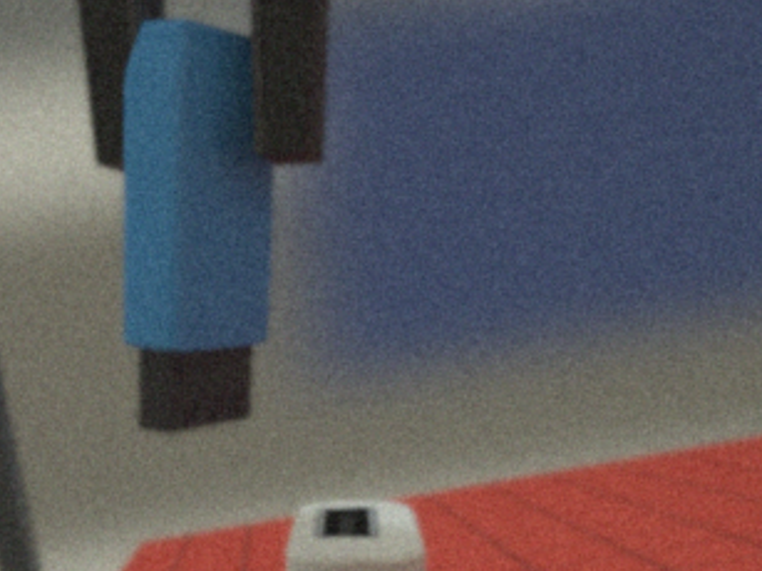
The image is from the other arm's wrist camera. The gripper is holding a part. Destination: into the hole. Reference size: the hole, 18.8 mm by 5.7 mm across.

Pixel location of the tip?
(196, 423)
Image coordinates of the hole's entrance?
(346, 521)
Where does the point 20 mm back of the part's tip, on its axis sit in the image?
(199, 275)
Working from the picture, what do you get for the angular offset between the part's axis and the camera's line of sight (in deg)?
80
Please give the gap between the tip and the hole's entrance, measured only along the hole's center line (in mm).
11
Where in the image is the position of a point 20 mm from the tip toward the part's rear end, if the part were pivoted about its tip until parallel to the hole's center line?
(189, 274)
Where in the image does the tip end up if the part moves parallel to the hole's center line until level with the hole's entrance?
(199, 502)
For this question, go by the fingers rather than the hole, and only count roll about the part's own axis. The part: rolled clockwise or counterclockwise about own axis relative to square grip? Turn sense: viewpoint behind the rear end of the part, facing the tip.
clockwise
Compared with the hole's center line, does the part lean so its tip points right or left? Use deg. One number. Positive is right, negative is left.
-4
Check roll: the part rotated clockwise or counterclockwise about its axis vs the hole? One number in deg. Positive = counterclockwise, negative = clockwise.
-31
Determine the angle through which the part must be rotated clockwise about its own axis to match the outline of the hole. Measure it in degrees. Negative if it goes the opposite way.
-31
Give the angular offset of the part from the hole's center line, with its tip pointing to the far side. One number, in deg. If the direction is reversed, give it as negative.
+4
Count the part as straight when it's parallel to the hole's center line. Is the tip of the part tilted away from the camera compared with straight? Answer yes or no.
yes
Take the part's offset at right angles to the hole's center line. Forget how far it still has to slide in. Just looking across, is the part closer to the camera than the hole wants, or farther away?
farther away
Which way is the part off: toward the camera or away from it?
Away from the camera, 18 mm.
